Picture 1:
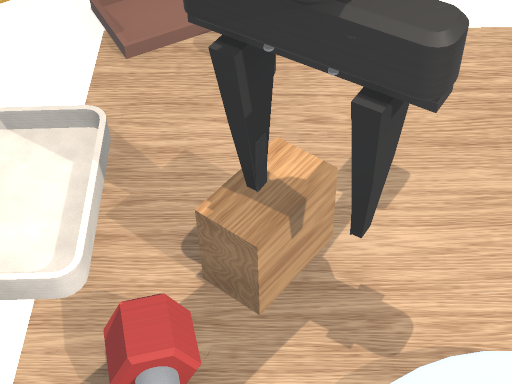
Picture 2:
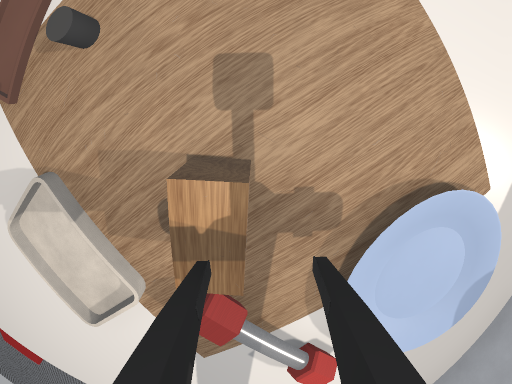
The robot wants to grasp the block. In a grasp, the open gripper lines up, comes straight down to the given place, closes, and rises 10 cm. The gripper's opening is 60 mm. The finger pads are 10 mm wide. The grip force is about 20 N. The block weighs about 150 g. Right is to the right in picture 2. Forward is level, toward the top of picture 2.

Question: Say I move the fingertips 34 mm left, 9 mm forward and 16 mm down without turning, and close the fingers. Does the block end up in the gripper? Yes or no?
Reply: Yes

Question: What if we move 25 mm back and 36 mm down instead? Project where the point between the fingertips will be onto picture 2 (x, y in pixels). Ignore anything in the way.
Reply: (260, 267)

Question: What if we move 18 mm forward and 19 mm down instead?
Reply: (261, 224)

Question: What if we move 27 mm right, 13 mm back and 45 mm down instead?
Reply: (295, 246)

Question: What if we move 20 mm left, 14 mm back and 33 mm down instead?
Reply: (232, 256)

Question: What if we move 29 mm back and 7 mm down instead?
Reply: (260, 296)

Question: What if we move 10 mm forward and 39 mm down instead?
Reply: (260, 222)

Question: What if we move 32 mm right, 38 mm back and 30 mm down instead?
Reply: (302, 284)

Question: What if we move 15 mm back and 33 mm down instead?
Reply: (260, 257)
